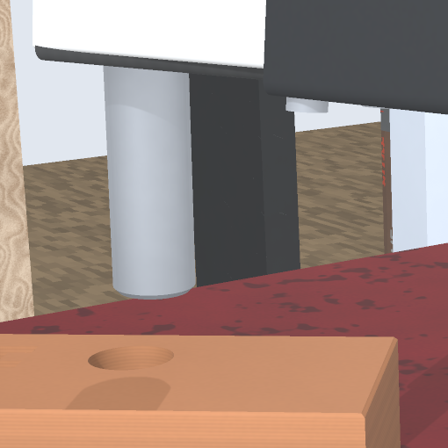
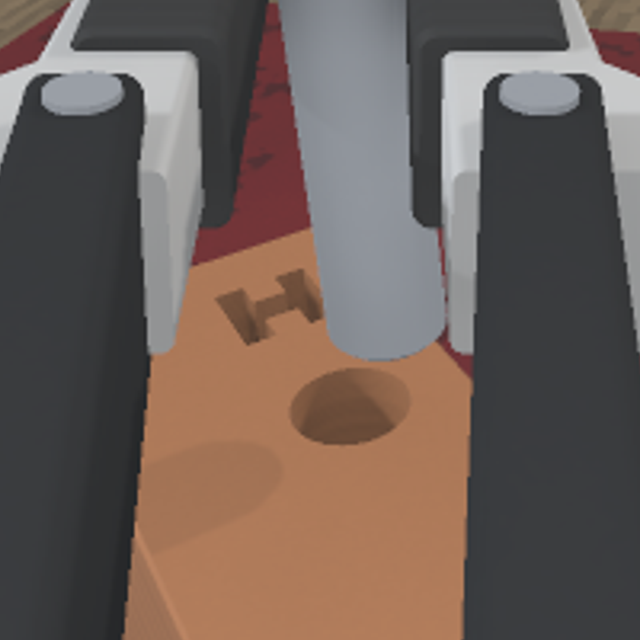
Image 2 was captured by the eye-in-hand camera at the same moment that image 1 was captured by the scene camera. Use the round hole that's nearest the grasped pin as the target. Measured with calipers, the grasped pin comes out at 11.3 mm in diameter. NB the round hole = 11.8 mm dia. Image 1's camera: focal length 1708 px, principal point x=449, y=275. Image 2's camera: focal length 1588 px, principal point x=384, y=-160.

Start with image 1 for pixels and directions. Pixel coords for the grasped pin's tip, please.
x=154, y=289
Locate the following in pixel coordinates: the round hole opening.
x=131, y=357
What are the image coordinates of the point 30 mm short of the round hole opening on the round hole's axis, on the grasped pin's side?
x=117, y=143
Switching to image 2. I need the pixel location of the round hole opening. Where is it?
x=350, y=405
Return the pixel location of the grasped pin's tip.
x=388, y=328
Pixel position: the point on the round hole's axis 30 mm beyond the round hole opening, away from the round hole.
x=313, y=123
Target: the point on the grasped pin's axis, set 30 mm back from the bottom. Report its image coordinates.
x=349, y=40
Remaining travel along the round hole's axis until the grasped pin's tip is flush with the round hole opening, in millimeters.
8.8 mm
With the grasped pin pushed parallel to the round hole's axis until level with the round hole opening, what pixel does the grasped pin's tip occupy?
x=397, y=408
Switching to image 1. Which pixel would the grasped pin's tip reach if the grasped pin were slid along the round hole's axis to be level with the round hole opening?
x=158, y=350
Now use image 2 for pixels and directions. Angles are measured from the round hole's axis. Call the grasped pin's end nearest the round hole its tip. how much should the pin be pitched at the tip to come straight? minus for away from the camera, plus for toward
+2°
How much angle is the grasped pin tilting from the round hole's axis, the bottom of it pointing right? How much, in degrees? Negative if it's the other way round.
+1
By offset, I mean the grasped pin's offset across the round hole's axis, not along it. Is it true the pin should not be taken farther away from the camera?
No
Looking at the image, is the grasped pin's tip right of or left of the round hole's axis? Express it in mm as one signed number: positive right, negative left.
+4.4
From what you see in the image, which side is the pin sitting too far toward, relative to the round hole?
The right
